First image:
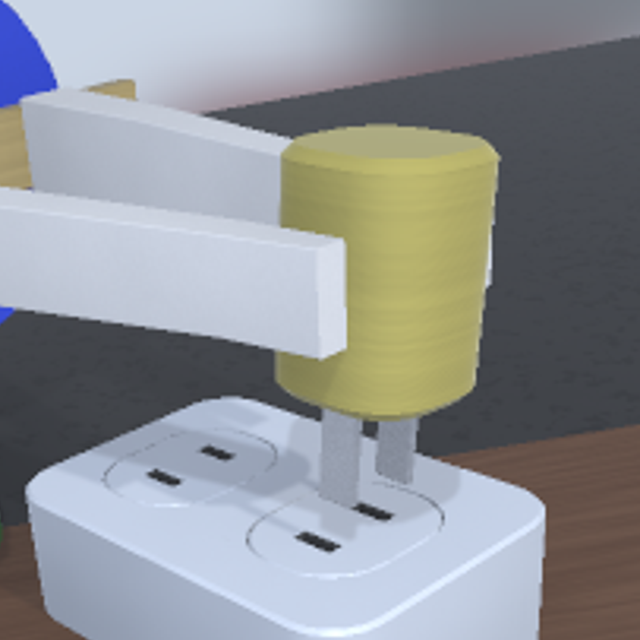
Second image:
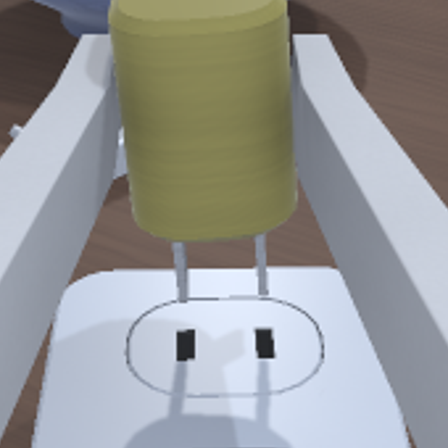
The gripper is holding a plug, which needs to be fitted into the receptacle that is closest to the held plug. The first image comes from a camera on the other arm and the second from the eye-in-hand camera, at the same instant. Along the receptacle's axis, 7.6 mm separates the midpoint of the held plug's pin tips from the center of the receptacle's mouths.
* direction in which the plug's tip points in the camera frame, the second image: [0.05, 0.90, 0.44]
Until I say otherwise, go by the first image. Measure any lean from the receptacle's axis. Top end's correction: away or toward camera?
toward
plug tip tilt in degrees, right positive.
-4
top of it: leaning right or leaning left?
right
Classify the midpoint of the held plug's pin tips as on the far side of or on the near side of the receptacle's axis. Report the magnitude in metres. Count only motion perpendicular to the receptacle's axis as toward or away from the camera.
near side, 0.0027 m
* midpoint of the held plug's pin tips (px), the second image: (223, 289)
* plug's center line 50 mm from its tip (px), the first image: (388, 147)
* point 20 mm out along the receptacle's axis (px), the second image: (225, 239)
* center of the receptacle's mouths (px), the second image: (225, 344)
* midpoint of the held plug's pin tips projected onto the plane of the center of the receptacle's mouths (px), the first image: (366, 534)
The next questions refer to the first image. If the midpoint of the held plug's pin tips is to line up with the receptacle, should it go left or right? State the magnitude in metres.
left, 0.0033 m
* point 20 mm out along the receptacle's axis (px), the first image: (341, 408)
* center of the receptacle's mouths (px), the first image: (345, 526)
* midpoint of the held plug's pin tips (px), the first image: (366, 490)
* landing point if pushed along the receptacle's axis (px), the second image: (223, 327)
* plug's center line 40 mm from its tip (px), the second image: (203, 60)
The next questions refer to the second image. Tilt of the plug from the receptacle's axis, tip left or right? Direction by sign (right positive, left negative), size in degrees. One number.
4
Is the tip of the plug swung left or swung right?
It's swung right.
